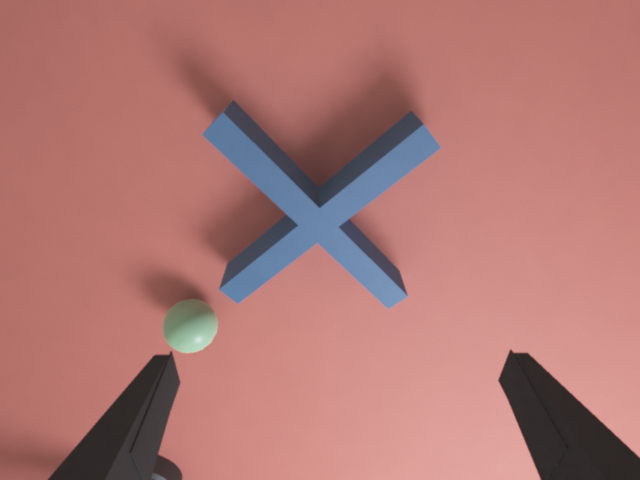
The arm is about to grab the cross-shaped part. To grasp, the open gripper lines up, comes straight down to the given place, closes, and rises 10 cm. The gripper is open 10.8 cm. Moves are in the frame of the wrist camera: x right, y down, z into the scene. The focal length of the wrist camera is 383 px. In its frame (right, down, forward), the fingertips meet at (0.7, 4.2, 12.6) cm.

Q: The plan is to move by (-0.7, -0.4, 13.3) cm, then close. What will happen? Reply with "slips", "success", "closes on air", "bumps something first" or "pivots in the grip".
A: bumps something first
